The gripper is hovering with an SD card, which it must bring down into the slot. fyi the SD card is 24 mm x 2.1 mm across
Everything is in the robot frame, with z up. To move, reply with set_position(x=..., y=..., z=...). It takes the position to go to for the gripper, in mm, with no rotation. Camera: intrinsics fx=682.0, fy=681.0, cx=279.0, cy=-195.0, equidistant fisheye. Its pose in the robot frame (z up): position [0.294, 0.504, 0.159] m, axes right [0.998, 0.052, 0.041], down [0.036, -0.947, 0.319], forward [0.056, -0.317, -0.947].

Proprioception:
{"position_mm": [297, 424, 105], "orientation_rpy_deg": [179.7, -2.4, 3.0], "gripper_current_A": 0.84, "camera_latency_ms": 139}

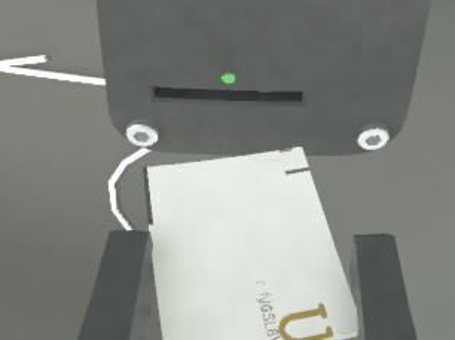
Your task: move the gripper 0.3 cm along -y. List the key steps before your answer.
Now at [297, 424, 105]
Move by [0, -3, 0]
x: 297 + 0 = 297
y: 424 - 3 = 421
z: 105 + 0 = 105
Final answer: set_position(x=297, y=421, z=105)

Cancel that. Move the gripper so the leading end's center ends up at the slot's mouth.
set_position(x=298, y=426, z=92)
